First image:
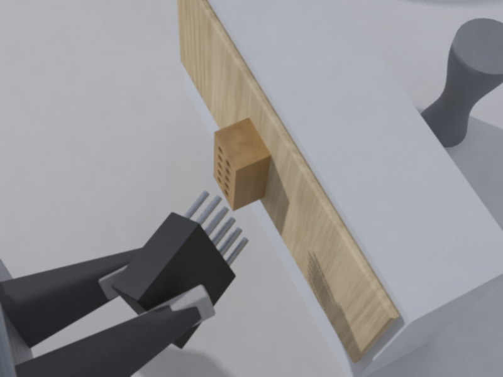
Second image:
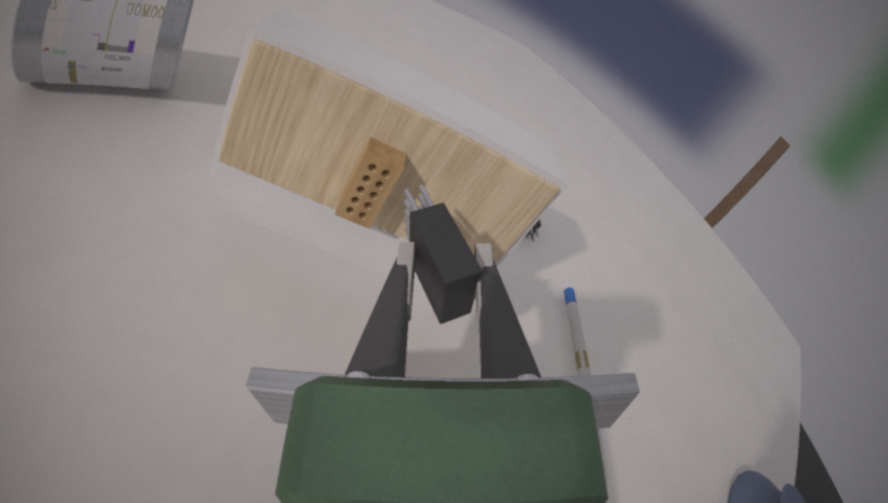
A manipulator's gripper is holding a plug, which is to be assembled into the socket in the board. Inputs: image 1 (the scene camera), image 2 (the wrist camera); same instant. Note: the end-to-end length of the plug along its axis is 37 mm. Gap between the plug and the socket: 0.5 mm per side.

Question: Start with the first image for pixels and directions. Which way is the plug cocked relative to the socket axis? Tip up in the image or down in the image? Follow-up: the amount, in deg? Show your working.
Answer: Tip at [227, 216]
30 mm back along its center line: [163, 297]
If it were straight, that would be at [132, 259]
The difference has a component of 46.6 px down in the image
At about 3.57 px/mm, that's 46.6 / 3.57 = 13.1 mm
Its back end leans asin(13.1 / 30) = 26° that way, so its tip points up in the image
Answer: up, 26°

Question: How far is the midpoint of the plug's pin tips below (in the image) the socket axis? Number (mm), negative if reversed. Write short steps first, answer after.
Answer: Tip at [227, 216], socket at [223, 173]
Gap along the axis ≈ 6.9 mm
Pushed straight in, it lands at [248, 206]
Its miss has a component of 40.2 px down in the image
Scale that way ≈ 3.3 px/mm
Offset = 40.2 / 3.3 = 12.2 mm
Answer: 12.2

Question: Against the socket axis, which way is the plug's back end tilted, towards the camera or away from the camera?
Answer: towards

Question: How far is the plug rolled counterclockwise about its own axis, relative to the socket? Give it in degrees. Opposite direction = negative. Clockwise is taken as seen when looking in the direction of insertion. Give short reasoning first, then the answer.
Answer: Across its tip, its midline runs from [218, 213] to [235, 219]
Matched to the socket, that would run from [217, 210] to [236, 223]
So it's rolled about 29° counterclockwise
Answer: 29

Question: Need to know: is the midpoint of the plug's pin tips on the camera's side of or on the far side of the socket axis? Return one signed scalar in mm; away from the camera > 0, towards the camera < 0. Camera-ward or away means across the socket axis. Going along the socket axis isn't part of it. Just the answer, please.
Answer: -11.5

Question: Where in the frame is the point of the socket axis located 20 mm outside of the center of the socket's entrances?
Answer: [165, 199]

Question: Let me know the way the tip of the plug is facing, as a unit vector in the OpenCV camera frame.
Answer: [0.57, -0.74, 0.36]

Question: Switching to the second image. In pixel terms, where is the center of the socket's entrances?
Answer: [367, 192]

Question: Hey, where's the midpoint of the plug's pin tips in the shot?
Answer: [413, 209]

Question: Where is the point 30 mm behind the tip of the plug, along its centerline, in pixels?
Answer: [449, 280]

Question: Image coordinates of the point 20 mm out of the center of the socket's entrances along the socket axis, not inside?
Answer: [359, 228]

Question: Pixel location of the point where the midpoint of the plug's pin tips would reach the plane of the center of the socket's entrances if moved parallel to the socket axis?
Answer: [414, 197]
